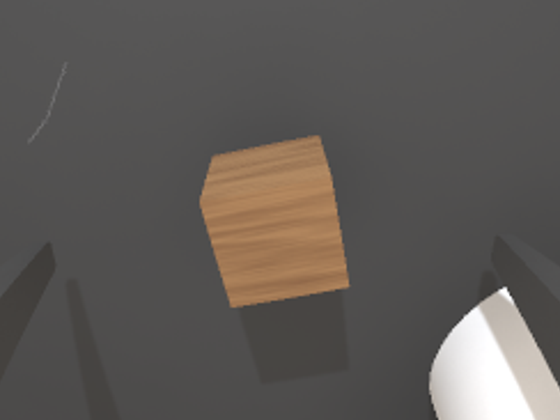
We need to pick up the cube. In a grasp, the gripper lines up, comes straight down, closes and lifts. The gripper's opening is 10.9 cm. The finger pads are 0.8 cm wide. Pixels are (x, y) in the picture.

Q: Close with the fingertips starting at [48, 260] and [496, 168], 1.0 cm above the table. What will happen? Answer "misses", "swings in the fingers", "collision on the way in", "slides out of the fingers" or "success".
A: success
